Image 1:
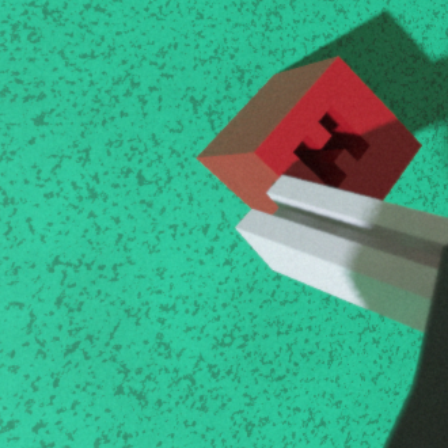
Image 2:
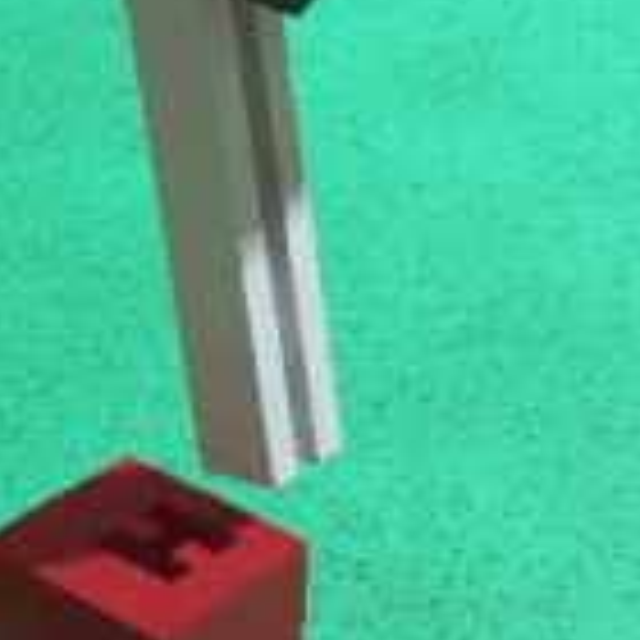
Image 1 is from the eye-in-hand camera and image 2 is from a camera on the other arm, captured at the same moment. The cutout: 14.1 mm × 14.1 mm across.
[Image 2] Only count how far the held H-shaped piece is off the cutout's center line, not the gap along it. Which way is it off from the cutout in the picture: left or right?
Right
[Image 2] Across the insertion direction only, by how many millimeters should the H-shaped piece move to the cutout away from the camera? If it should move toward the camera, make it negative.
-15.6 mm
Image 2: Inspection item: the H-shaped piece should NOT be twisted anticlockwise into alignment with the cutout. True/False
False
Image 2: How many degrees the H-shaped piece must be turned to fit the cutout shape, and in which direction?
3° counterclockwise
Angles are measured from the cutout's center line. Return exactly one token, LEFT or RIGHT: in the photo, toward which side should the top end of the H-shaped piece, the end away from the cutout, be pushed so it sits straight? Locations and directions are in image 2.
RIGHT
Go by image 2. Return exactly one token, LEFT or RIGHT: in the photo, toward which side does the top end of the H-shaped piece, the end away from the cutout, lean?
LEFT
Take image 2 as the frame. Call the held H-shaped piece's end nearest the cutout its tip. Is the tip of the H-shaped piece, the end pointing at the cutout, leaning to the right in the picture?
Yes
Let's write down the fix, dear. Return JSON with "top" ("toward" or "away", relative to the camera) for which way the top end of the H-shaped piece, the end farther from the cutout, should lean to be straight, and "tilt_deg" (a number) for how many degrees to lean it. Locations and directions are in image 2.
{"top": "toward", "tilt_deg": 9}
